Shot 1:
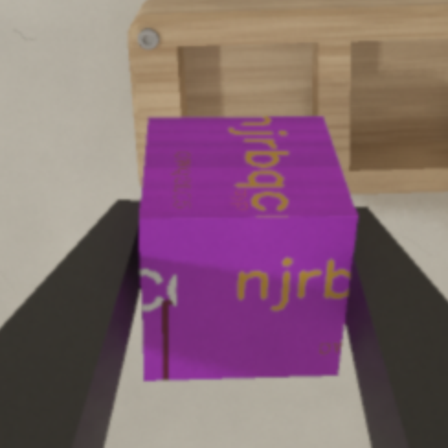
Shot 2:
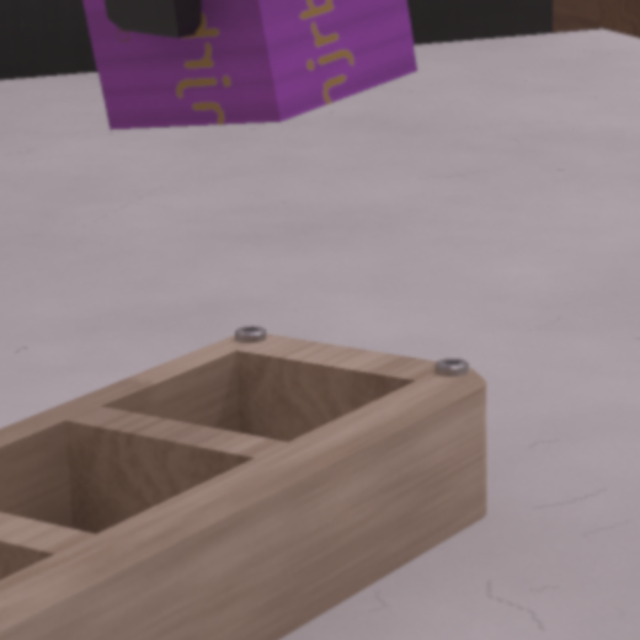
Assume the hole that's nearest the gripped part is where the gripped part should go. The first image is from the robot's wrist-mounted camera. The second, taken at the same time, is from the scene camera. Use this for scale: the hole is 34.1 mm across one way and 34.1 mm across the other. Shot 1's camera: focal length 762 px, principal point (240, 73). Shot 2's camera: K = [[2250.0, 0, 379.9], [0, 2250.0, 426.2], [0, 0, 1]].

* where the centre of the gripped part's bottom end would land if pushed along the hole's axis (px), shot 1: (235, 110)
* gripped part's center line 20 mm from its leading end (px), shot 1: (240, 257)
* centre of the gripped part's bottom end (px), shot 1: (233, 190)
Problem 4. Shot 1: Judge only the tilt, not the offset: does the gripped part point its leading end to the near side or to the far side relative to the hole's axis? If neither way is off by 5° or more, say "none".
near side
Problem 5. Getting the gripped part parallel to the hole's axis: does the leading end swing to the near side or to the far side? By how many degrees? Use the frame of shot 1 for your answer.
7.6° to the far side
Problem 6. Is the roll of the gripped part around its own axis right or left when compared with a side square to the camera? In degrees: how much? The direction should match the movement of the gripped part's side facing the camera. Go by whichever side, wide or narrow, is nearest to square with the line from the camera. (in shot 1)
6.8° right
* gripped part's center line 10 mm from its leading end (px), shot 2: (252, 32)
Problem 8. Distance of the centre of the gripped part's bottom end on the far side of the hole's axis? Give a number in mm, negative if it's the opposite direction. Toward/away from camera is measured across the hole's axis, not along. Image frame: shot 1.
0
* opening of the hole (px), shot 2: (260, 393)
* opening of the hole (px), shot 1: (249, 111)
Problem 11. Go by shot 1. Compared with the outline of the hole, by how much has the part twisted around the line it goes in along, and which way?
Clockwise, 3.6°.
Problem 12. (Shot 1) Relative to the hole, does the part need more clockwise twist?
No.
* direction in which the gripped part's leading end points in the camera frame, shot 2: [0.17, 0.94, 0.29]
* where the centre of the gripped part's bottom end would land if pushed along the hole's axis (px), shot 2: (275, 387)
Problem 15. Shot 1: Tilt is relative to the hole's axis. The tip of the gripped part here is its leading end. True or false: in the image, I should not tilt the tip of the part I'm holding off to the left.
True
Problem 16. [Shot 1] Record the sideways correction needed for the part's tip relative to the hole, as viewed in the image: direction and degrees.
Right, 4.0°
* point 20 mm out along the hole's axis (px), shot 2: (255, 263)
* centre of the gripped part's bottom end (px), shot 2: (264, 100)
